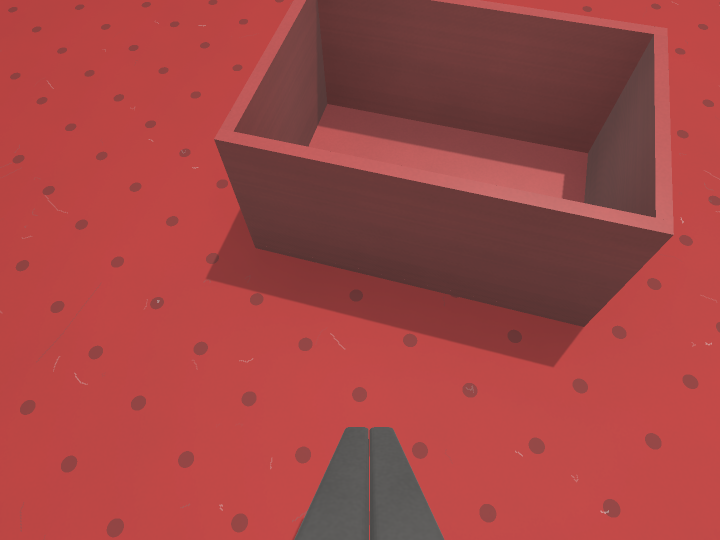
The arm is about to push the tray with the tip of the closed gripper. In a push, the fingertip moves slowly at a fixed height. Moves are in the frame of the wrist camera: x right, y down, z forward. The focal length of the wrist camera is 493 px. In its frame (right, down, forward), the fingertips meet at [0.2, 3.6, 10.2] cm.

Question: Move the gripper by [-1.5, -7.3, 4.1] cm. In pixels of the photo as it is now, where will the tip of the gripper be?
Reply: [316, 142]

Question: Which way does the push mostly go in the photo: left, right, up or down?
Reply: up

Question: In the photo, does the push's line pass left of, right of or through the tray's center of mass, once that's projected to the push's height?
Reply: Left of it

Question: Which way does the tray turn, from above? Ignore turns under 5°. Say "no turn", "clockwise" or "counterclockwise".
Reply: clockwise
